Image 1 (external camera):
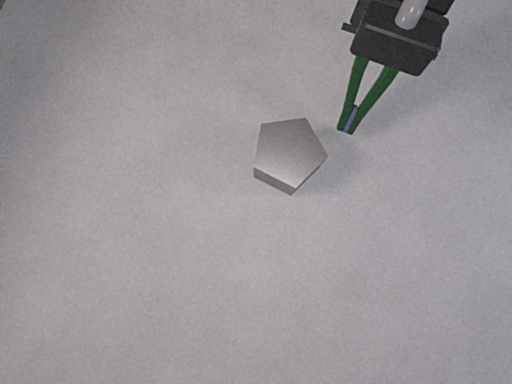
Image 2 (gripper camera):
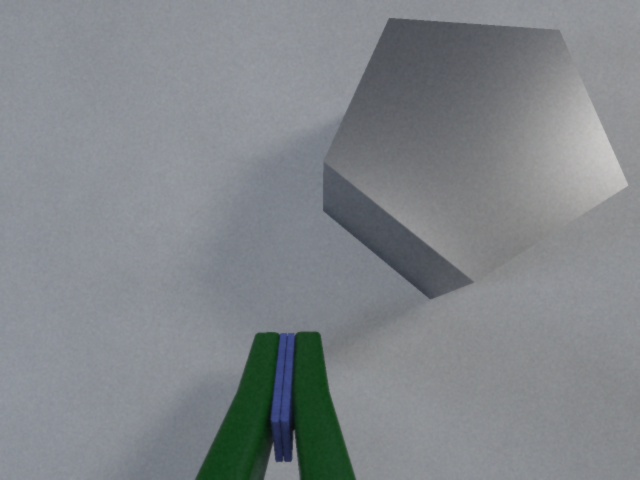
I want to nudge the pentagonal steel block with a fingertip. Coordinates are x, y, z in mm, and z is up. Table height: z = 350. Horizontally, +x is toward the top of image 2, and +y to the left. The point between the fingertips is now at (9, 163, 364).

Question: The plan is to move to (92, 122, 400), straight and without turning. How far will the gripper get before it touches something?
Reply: About 38 mm

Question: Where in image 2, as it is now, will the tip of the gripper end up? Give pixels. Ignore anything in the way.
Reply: (437, 34)

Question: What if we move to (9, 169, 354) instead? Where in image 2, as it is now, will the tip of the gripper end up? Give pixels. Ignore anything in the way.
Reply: (271, 351)

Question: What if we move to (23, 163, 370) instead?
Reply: (288, 302)

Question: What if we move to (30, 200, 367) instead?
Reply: (170, 282)

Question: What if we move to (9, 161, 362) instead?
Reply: (295, 352)
